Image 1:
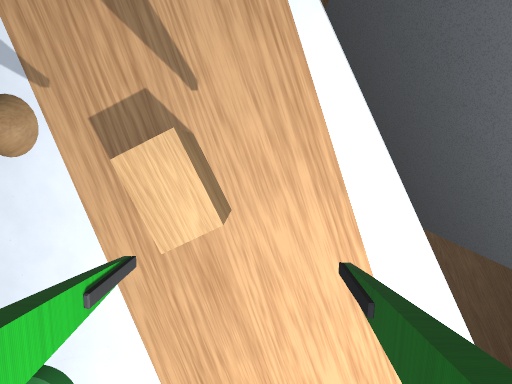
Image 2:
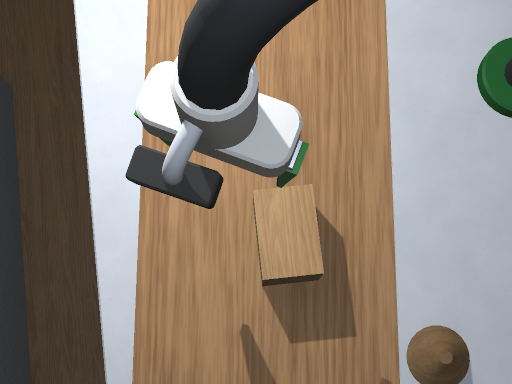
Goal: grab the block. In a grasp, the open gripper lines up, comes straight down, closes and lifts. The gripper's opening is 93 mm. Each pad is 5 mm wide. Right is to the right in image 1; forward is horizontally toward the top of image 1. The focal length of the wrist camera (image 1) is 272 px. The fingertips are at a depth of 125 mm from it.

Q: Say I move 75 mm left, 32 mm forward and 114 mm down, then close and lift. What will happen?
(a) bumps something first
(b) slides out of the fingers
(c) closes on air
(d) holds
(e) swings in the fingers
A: d

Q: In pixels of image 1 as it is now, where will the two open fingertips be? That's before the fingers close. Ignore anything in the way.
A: [108, 174] and [215, 177]

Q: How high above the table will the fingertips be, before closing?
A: 53 mm
